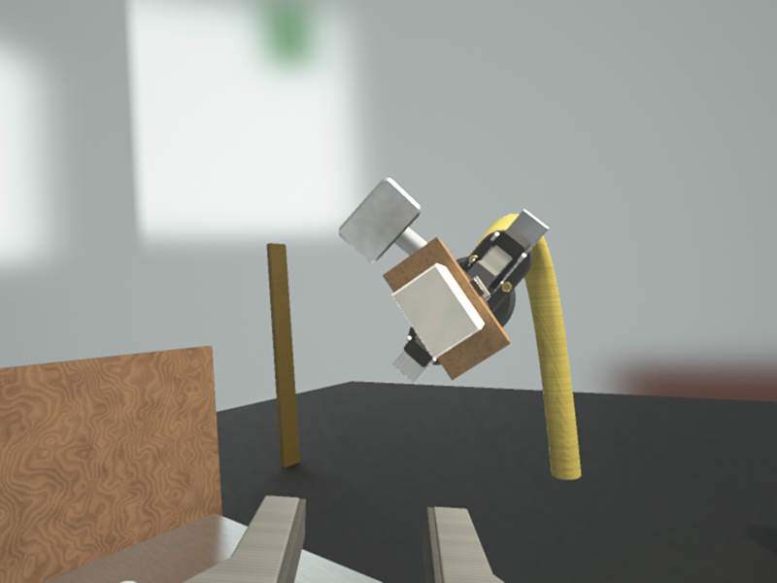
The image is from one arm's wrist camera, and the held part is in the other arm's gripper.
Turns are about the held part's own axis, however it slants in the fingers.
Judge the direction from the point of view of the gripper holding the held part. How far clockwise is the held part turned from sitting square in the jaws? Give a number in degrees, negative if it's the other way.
-15.8
